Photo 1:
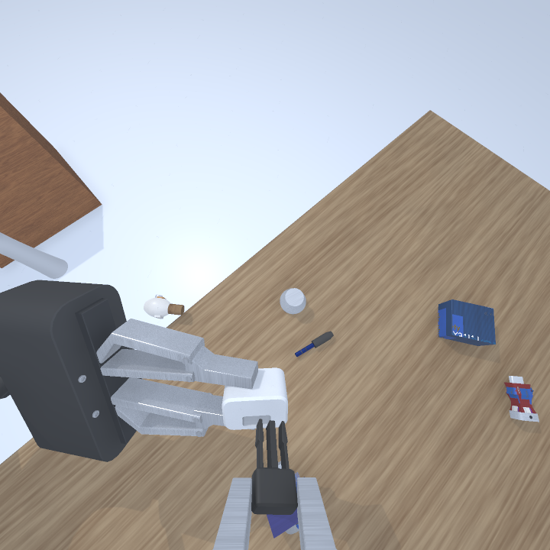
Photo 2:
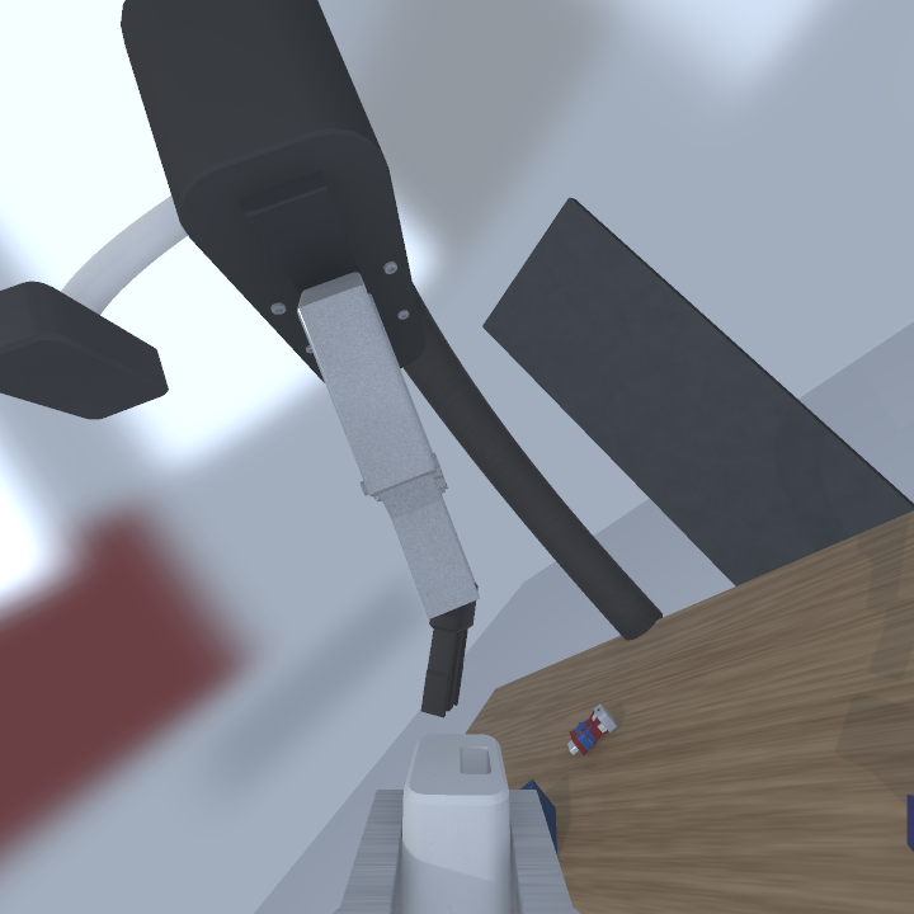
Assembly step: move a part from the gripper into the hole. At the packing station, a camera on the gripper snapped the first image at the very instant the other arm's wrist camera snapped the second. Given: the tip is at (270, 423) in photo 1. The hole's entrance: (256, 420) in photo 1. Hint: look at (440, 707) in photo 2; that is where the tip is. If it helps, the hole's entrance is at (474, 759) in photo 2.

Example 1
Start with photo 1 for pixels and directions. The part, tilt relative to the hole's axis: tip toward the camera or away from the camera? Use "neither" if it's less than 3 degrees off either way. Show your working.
Tip at (270, 423)
30 mm back along its center line: (273, 482)
If it were straight, that would be at (273, 477)
The difference has a component of 5.3 px away from the camera
At about 1.23 px/mm, that's 5.3 / 1.23 = 4.3 mm
Its tail end leans asin(4.3 / 30) = 8° that way, so its tip points toward the camera
So: Toward
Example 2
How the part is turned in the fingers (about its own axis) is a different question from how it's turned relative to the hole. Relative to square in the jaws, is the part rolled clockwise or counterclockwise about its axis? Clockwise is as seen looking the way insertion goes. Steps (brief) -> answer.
Across its tip, its midline runs from (257, 422) to (282, 424)
Square in the fingers, that would run from (257, 424) to (283, 422)
So it's rolled about 16° clockwise
So: Clockwise
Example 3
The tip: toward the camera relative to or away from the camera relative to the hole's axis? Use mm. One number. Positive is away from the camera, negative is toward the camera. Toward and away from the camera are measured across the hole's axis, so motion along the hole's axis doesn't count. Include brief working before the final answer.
Photo 1: tip at (270, 423), hole at (256, 420)
Photo 2: tip at (440, 707), hole at (474, 759)
Let g be the gap along the axis, d the offset away from photo 1's camera, and s the offset to the right in photo 1
s ≈ 8.7 mm
In photo 1 it looks 1.8 mm out along the axis: 0.78 g + 0.62 d - 0.02 s = 1.8
In photo 2 it looks -11.6 mm across the axis (right is positive): 1.0 d - 0.02 s = -11.6
Solving: g = 11.6 mm, d = -11.4 mm
So: -11.4
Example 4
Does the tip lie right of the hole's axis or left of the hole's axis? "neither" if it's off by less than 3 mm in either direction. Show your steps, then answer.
Tip at (270, 423), hole at (256, 420)
Gap along the axis ≈ 11.5 mm
Pushed straight in, it lands at (269, 407)
Its miss has a component of 13.2 px right
Scale that way ≈ 1.51 px/mm
Offset = 13.2 / 1.51 = 8.7 mm
So: Right
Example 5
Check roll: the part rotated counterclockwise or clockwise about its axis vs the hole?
Clockwise
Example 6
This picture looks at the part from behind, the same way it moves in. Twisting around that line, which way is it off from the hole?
Clockwise.
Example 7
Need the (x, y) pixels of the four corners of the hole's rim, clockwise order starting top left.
(242, 416), (270, 415), (270, 424), (242, 426)
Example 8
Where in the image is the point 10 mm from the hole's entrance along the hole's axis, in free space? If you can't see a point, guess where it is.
(256, 435)
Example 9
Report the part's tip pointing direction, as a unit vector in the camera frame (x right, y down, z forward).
[-0.07, -0.51, 0.86]
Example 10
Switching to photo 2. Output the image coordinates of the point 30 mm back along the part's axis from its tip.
(453, 614)
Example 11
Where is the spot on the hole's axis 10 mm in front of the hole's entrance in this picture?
(474, 723)
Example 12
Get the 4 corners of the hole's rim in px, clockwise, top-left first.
(460, 746), (488, 746), (491, 774), (459, 774)
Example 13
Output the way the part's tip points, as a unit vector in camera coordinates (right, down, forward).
[-0.15, 0.96, -0.24]
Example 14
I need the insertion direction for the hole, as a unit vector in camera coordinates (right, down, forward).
[0.00, 0.97, -0.24]
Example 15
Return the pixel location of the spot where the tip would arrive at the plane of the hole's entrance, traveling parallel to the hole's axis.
(439, 746)
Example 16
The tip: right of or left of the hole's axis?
Left
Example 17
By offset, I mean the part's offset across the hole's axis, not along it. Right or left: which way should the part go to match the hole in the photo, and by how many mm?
Right, 11.3 mm
